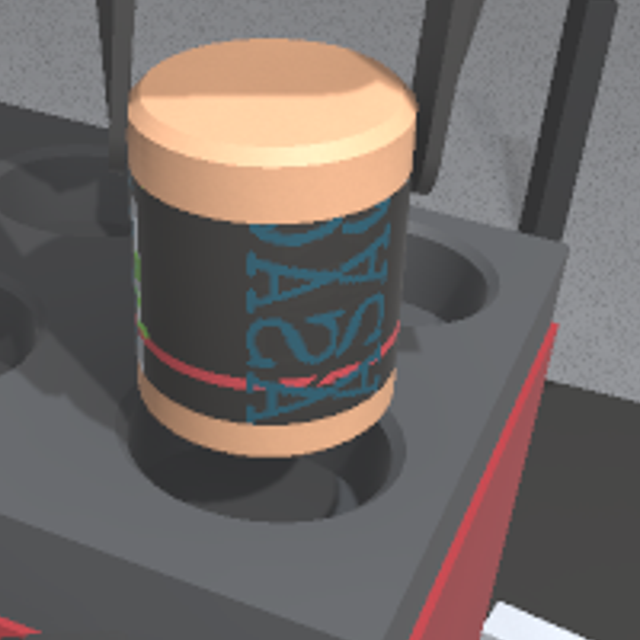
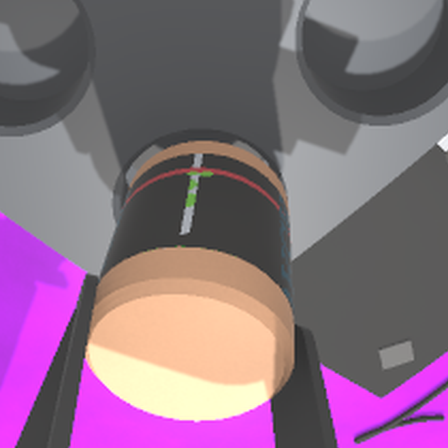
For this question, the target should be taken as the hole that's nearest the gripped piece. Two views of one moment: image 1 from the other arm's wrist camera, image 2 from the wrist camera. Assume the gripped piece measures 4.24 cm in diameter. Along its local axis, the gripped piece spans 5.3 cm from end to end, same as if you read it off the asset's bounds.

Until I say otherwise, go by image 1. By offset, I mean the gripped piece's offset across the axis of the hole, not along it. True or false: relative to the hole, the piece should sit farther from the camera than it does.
False
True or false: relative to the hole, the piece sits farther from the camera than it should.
True
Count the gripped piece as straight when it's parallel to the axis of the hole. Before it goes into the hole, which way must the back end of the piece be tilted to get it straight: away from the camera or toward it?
The back end must be tilted 4° away from the camera.
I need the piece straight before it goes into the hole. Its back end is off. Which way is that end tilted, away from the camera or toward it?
Toward the camera.
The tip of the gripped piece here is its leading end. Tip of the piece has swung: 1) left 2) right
2
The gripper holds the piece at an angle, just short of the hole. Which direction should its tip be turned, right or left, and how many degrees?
Left, 5 degrees
